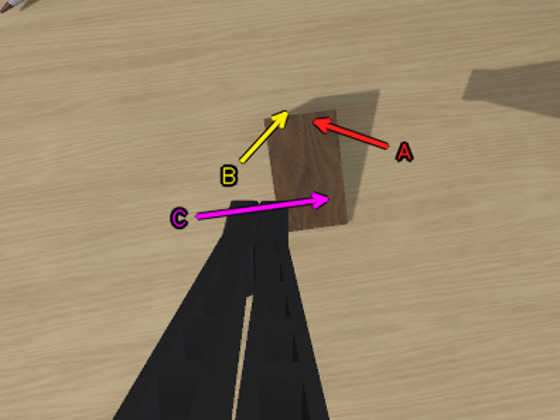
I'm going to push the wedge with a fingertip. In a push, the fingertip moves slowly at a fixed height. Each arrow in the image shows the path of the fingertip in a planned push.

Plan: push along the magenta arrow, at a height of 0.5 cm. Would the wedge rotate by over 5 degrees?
Yes.
